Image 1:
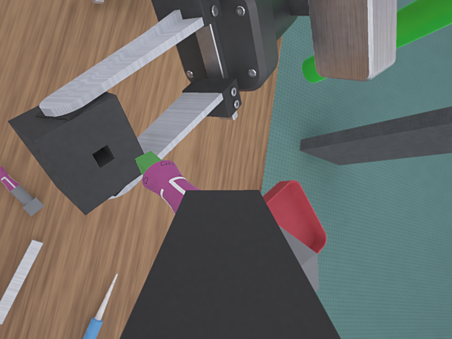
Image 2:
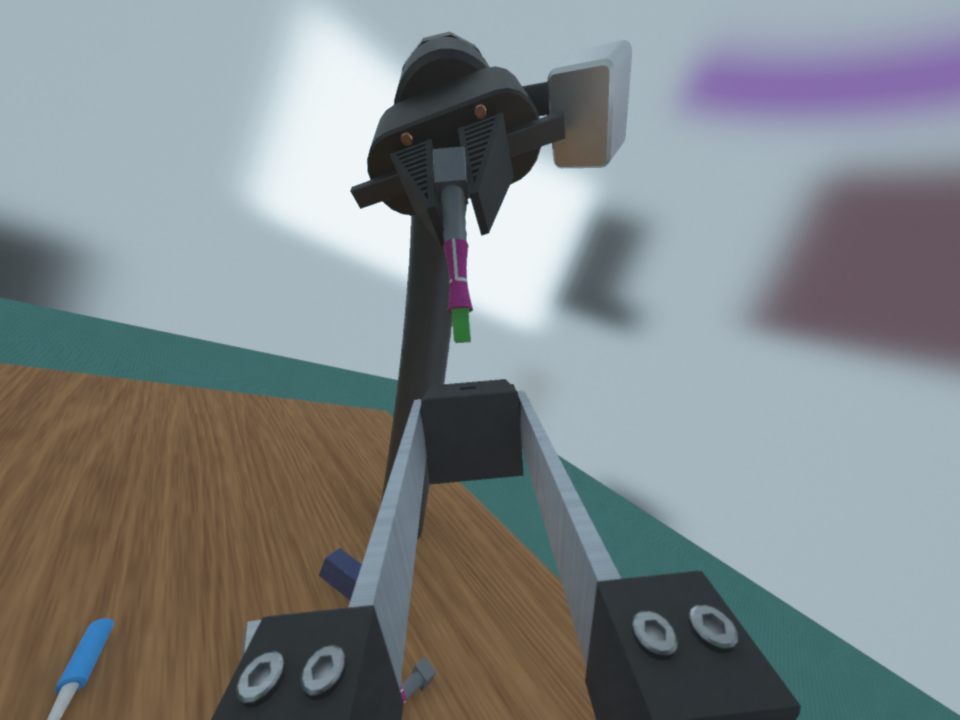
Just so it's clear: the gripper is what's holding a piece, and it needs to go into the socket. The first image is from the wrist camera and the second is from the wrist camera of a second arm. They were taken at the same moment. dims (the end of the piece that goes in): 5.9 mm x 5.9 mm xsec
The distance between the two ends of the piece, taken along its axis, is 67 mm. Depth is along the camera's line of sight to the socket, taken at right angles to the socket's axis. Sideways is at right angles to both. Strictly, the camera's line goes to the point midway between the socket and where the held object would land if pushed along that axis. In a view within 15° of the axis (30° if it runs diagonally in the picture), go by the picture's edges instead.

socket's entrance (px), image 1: (103, 156)
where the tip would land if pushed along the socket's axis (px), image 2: (466, 391)
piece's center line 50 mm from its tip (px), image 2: (453, 207)
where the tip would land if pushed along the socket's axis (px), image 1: (119, 147)
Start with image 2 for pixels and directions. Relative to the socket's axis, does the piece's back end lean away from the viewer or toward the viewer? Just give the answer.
away
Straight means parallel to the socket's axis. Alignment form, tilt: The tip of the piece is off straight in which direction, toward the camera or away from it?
The tip is off straight by 10° toward the camera.
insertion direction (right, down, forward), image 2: [0.08, 0.99, 0.12]
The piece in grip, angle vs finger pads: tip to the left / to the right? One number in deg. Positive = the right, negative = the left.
-9
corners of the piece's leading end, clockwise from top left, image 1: (134, 158), (150, 150), (156, 164), (140, 172)
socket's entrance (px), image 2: (467, 388)
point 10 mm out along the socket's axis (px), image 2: (465, 362)
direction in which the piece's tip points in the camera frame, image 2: [0.07, 1.00, -0.05]
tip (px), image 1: (145, 161)
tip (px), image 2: (462, 341)
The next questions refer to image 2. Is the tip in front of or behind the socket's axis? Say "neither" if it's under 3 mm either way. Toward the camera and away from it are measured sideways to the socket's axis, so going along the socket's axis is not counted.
in front
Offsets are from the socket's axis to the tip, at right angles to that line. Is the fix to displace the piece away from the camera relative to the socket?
Yes
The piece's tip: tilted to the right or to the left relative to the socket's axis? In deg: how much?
left, 1°
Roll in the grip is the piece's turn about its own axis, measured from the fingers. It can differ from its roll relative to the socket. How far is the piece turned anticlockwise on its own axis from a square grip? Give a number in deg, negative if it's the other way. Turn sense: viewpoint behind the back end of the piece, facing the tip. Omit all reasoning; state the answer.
9
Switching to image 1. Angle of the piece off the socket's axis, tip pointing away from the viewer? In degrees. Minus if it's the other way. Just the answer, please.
5
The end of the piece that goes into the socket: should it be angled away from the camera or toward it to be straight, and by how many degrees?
Toward the camera, 5°
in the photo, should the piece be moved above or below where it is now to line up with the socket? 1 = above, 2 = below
2
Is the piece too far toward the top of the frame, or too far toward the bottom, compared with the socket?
Too far toward the top
